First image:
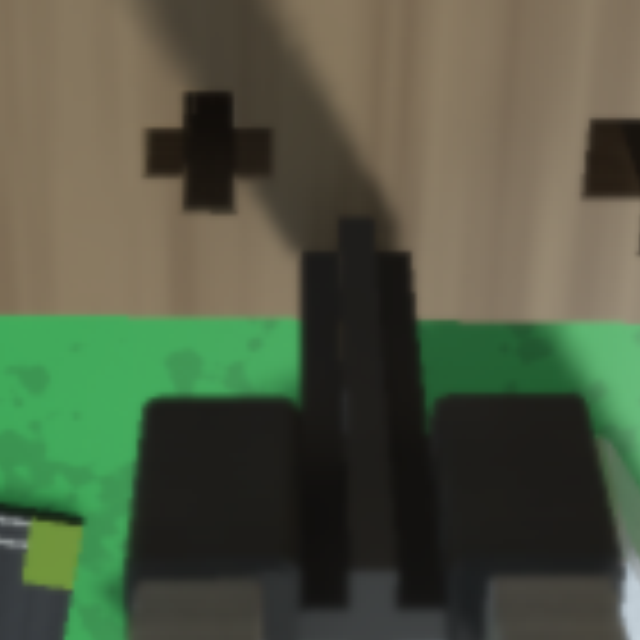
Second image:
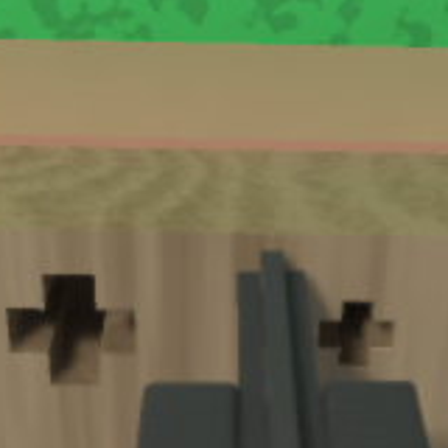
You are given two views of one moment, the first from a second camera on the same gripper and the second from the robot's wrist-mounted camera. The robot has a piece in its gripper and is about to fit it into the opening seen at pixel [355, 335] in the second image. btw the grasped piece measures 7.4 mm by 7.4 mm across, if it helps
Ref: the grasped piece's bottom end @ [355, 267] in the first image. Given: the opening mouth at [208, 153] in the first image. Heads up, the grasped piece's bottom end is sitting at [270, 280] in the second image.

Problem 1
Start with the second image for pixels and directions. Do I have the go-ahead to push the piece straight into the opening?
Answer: No. Move the piece 8.6 mm right and 8.9 mm farther from the camera. Then guide it straight in.
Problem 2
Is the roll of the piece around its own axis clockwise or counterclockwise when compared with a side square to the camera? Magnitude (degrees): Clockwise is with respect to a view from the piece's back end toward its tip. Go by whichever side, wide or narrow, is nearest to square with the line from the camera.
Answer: 4 deg clockwise
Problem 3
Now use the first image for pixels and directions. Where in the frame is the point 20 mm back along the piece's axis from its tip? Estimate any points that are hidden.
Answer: [363, 427]
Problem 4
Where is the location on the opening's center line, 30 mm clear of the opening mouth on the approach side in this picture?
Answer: [188, 396]
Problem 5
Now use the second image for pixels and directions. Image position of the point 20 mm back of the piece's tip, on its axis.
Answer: [277, 379]
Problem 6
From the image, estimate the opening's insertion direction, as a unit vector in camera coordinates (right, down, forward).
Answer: [-0.01, -0.54, 0.84]
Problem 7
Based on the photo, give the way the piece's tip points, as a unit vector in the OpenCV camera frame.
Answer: [-0.02, -0.55, 0.84]
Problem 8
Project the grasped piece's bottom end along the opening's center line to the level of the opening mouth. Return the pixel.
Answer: [270, 274]
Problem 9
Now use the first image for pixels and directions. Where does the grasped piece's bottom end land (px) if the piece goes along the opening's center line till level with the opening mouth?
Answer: [354, 256]
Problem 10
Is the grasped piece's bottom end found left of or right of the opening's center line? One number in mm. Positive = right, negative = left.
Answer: 9.8
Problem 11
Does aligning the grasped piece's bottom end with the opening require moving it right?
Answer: No
